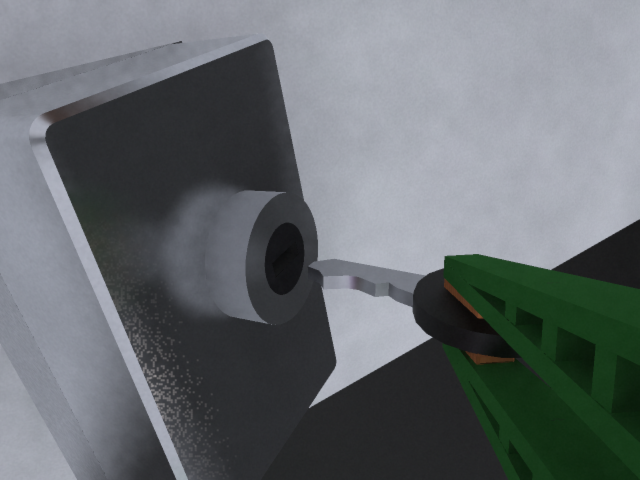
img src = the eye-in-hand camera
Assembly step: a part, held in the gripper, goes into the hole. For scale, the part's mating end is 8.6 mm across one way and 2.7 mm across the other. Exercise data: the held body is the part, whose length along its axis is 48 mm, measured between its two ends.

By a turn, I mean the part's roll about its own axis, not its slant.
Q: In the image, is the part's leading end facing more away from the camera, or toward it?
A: Away
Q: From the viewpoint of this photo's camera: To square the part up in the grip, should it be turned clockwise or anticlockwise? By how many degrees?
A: Clockwise, 7 degrees
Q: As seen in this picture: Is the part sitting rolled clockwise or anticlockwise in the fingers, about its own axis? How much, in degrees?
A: Anticlockwise, 7 degrees
